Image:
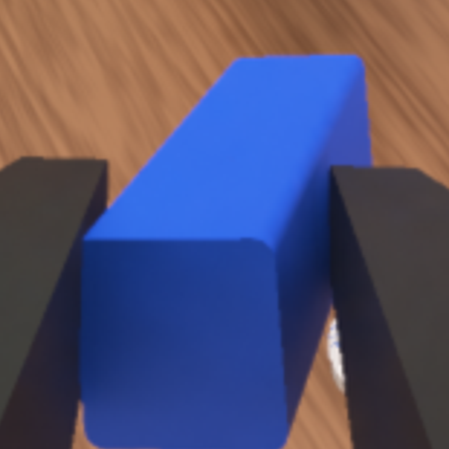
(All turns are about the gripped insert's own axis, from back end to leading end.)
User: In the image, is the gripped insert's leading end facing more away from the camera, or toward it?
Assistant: Away
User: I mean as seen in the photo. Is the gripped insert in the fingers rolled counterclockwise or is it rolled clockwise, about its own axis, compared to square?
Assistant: Counterclockwise
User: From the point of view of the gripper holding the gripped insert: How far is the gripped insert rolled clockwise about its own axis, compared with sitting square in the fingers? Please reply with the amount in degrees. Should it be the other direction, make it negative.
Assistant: -5.8
